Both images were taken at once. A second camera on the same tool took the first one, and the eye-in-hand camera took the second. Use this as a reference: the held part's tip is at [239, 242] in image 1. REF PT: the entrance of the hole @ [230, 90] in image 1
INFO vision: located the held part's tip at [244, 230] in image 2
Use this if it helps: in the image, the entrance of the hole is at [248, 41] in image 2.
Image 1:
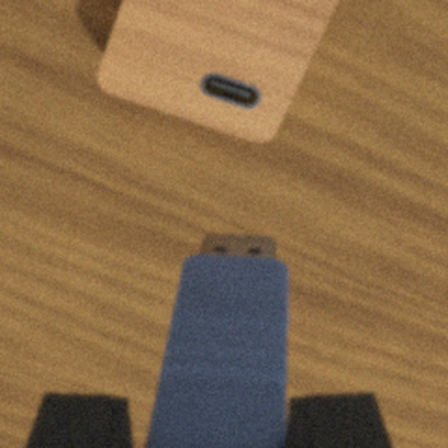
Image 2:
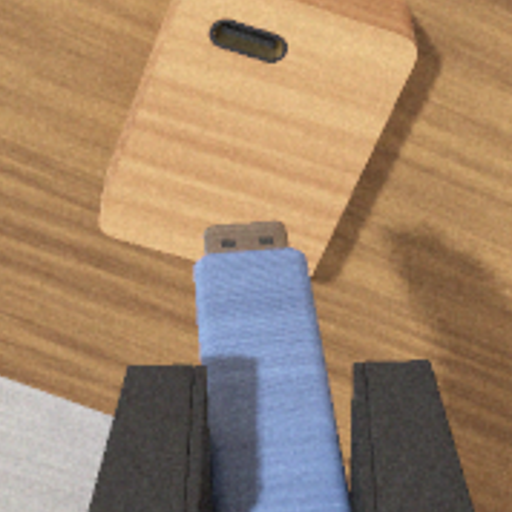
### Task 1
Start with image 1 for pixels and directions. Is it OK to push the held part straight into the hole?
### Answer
No. Swing the held part's back end 5° right and 2° to the far side, pivoting on its tip. Roll it 21° clockwise, as seen from its back end. Then slide it straight in.
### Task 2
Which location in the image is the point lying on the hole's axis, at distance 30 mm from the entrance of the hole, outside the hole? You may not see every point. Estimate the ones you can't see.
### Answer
[237, 199]
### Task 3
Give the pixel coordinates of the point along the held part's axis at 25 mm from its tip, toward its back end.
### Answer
[220, 412]
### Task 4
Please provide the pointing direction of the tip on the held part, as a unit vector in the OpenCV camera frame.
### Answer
[0.09, -0.43, 0.90]
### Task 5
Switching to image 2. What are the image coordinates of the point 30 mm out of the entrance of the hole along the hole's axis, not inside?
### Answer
[245, 182]
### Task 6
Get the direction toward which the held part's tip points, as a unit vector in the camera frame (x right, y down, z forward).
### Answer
[-0.14, -0.55, 0.83]
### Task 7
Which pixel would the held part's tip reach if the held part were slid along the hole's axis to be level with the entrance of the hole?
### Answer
[249, 40]
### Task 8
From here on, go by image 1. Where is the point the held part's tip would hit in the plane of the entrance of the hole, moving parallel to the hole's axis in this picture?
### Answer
[230, 91]
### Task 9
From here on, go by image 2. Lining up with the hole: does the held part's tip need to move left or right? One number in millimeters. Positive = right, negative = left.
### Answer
-0.1
